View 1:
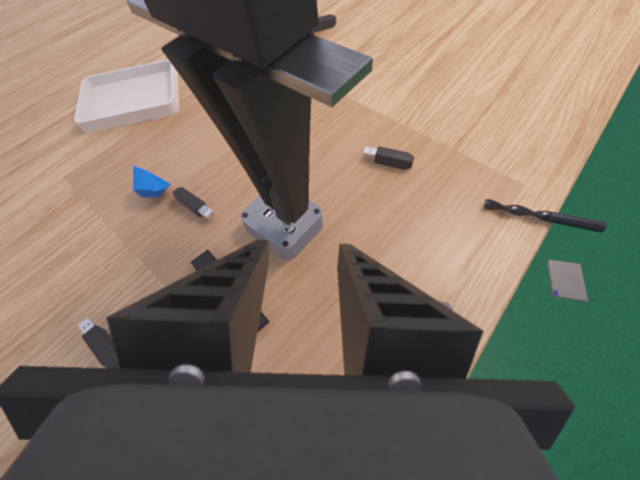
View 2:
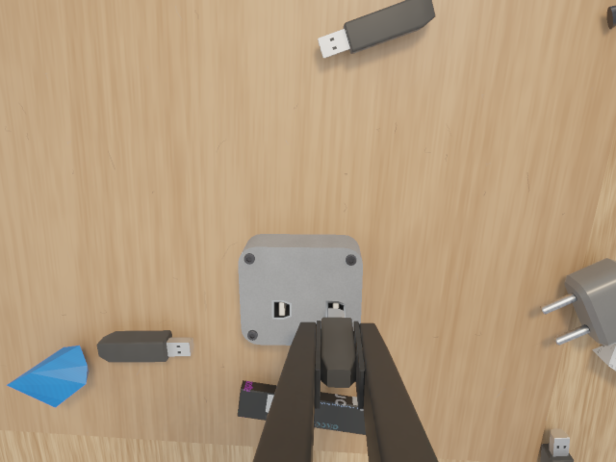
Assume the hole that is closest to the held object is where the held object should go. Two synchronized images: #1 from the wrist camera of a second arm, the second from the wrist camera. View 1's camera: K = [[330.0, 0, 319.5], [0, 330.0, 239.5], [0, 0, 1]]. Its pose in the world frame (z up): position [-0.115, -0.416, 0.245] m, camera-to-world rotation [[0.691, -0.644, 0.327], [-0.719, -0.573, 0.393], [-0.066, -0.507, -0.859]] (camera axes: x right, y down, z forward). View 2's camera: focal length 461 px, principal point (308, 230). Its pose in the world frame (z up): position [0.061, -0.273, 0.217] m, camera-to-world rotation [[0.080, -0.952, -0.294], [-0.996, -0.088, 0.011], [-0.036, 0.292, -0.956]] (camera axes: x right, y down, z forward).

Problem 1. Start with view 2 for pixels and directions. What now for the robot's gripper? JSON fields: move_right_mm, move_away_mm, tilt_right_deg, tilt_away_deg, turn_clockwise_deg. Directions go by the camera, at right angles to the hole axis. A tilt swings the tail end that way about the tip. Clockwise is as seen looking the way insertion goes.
{"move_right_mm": 0.0, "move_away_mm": -0.1, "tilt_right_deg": 0, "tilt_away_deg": 0, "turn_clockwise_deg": 0}
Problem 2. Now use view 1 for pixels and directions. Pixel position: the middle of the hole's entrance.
(290, 228)
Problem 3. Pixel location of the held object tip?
(289, 225)
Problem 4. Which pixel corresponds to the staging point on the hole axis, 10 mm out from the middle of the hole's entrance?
(288, 221)
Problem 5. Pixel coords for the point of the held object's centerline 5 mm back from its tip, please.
(288, 221)
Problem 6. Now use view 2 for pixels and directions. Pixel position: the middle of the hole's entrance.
(335, 310)
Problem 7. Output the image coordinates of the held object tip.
(335, 316)
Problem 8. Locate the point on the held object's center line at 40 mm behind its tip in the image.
(338, 365)
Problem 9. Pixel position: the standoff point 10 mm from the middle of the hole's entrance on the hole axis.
(336, 320)
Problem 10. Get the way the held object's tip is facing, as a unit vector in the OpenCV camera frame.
[0.04, -0.29, 0.96]
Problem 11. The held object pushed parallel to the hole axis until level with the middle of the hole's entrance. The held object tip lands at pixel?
(335, 310)
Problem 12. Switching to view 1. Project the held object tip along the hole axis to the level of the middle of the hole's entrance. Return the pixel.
(290, 228)
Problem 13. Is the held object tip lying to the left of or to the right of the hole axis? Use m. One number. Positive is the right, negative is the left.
-0.0001
